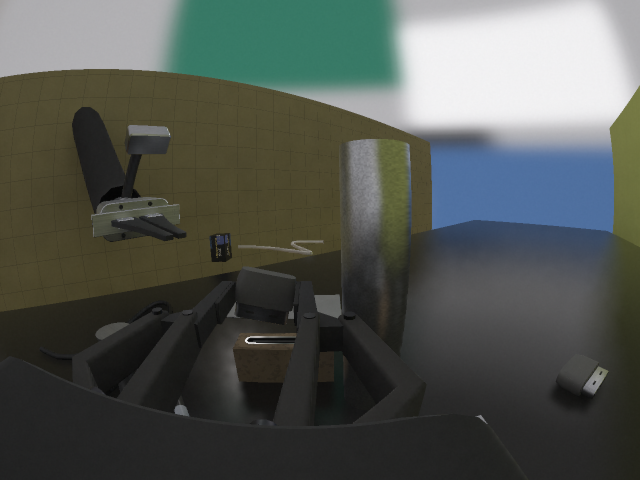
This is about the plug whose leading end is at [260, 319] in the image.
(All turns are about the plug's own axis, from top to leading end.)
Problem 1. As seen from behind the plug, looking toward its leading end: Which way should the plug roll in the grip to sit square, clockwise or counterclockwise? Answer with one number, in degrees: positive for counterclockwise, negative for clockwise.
-8
